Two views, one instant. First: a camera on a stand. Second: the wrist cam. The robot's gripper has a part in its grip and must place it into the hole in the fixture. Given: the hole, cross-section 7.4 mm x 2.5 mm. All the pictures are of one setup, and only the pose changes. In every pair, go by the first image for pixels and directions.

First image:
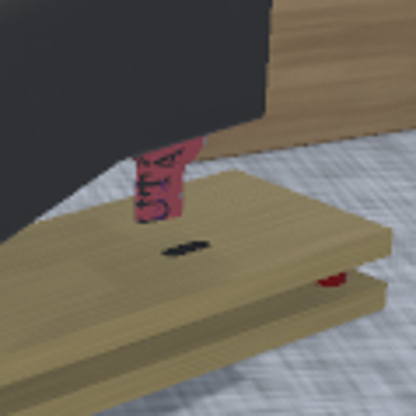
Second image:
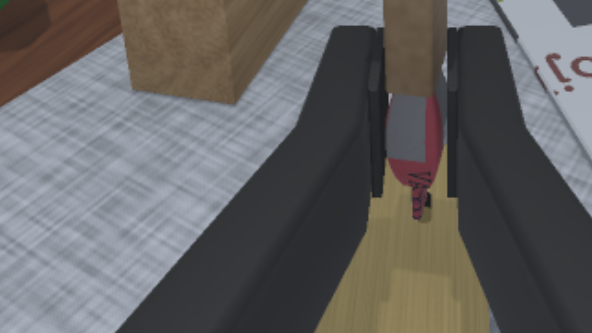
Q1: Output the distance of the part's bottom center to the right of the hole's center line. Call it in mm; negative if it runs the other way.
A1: -3
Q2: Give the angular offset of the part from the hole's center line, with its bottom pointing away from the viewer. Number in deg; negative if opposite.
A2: 0
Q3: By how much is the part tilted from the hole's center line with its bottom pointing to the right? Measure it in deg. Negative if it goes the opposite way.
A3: 0
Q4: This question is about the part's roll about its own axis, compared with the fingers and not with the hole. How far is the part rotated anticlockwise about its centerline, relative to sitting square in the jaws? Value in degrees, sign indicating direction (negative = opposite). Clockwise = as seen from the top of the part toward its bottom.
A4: -10
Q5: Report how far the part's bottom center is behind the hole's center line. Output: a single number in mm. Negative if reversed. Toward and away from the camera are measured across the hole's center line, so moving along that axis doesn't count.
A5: -2
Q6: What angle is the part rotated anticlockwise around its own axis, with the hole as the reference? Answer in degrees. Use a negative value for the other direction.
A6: -10
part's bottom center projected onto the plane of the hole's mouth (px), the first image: (156, 254)
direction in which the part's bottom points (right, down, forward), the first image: [-0.06, 0.87, 0.50]

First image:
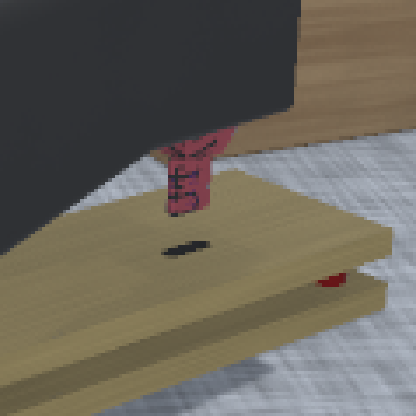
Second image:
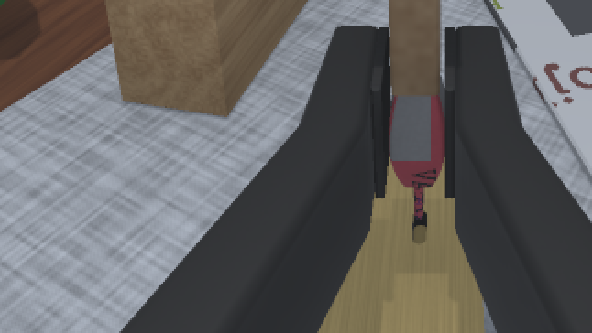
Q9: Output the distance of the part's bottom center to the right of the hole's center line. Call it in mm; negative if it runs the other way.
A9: 0
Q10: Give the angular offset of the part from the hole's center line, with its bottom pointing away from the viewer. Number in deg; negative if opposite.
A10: 0
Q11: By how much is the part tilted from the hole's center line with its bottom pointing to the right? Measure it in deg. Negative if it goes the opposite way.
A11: 0
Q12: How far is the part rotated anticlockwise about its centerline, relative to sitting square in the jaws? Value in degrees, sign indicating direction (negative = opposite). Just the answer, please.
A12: 0
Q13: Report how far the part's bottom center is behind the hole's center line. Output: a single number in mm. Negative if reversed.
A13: 0
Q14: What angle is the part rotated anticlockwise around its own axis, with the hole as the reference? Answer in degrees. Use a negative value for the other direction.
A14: 0
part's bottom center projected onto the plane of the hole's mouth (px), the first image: (186, 248)
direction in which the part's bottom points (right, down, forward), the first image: [-0.06, 0.86, 0.50]
